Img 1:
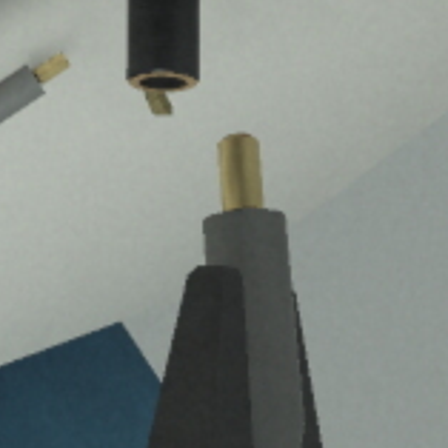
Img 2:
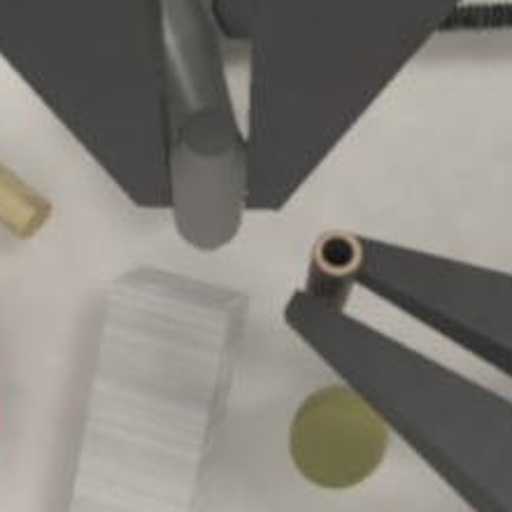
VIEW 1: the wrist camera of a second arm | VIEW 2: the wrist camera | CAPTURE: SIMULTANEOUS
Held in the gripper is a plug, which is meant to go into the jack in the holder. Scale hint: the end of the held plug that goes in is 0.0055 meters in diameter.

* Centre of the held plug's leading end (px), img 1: x=237, y=137
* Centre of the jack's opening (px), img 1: x=162, y=82
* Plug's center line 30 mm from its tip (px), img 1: x=256, y=369
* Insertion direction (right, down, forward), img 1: [0.00, -0.96, 0.30]
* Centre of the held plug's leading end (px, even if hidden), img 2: x=207, y=238
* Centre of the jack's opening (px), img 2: x=337, y=252
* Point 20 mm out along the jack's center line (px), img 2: x=351, y=202
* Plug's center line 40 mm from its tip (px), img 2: x=209, y=144
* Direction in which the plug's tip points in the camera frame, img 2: [-0.06, 0.29, 0.96]
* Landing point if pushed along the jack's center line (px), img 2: x=207, y=242
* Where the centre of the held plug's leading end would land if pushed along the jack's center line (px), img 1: x=237, y=125

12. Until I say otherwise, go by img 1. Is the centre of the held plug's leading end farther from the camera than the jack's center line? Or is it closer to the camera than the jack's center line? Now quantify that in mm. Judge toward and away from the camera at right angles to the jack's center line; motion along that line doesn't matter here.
Farther, 20.3 mm

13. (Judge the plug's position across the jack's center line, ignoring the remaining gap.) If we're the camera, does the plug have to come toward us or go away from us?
toward us

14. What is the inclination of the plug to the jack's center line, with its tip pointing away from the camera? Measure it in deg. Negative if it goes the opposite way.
3

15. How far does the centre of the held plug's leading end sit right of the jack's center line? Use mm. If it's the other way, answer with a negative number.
9.3

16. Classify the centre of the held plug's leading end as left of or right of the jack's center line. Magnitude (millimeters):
Right, 9.3 mm

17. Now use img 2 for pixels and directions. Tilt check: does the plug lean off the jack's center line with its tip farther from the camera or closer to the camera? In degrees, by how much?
Farther, 5°

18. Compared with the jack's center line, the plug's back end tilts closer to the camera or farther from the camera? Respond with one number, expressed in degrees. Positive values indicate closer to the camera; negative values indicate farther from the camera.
5
